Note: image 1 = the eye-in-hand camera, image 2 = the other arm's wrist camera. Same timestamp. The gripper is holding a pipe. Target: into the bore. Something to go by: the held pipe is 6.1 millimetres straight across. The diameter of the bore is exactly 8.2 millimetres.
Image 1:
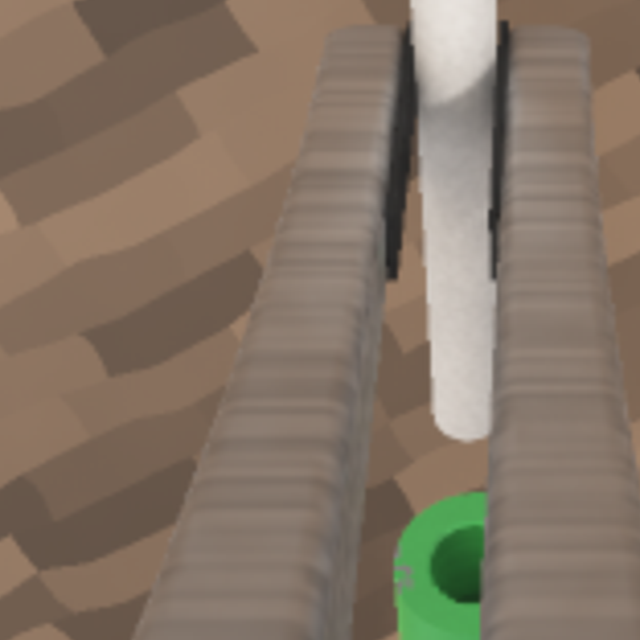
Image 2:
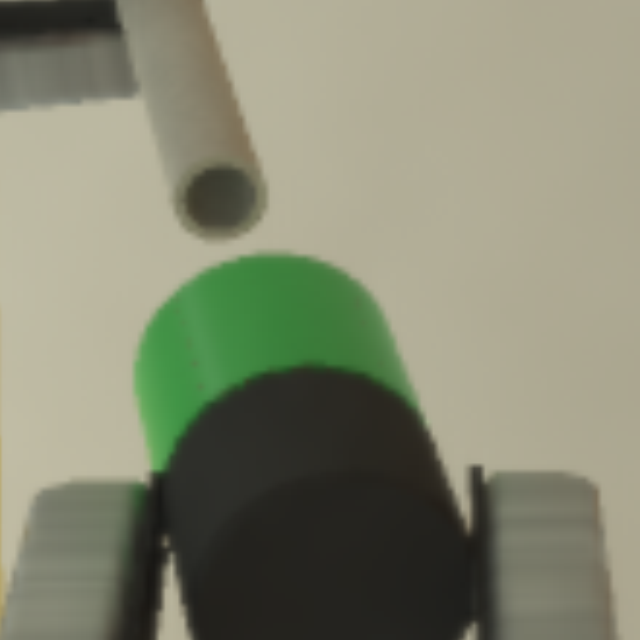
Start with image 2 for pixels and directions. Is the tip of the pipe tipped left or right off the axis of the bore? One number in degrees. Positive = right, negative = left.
0
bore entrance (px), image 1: (474, 561)
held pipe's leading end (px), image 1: (469, 410)
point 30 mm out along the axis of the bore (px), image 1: (467, 358)
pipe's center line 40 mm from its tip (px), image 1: (456, 79)
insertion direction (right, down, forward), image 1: [-0.02, 0.76, 0.65]
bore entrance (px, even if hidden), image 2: (265, 370)
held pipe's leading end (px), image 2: (220, 198)
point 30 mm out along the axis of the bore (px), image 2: (197, 148)
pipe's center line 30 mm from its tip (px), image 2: (164, 17)
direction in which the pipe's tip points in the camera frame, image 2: [0.22, 0.46, -0.86]
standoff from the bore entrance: 22.3 mm
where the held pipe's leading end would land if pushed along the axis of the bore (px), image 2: (273, 369)
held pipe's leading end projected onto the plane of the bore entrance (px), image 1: (474, 557)
